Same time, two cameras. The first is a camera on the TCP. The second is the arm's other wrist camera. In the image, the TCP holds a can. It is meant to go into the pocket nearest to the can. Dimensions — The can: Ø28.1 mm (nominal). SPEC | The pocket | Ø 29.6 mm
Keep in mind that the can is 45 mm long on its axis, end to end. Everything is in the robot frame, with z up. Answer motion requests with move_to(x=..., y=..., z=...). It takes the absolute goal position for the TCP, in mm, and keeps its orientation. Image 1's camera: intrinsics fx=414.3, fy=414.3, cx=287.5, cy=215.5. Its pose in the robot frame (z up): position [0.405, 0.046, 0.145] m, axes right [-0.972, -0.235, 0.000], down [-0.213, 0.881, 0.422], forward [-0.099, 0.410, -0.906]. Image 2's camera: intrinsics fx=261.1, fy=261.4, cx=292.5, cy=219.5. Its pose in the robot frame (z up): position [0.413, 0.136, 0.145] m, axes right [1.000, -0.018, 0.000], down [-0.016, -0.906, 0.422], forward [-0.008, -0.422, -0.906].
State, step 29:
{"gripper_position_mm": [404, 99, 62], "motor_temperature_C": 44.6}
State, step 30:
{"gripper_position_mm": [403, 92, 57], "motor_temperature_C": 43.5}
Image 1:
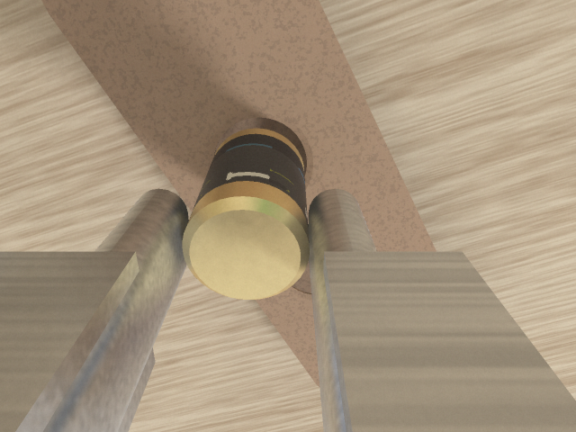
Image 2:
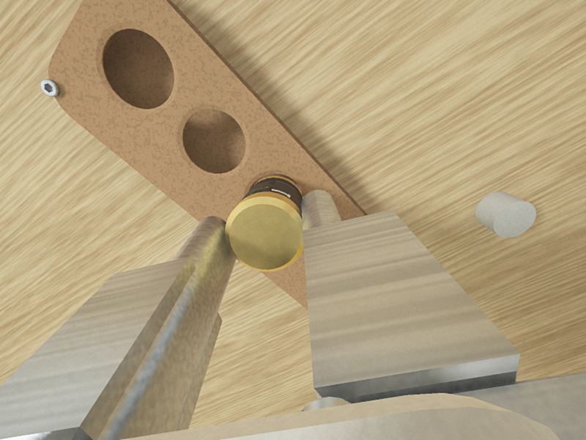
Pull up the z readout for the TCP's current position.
57

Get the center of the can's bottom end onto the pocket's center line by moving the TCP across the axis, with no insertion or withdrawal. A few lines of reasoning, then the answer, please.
Now at [403, 92, 57]
Move by [0, -1, 0]
x: 403 + 0 = 403
y: 92 - 1 = 91
z: 57 + 0 = 57
Answer: move_to(x=403, y=91, z=57)

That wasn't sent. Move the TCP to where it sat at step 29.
move_to(x=404, y=99, z=62)

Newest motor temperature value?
43.5 C
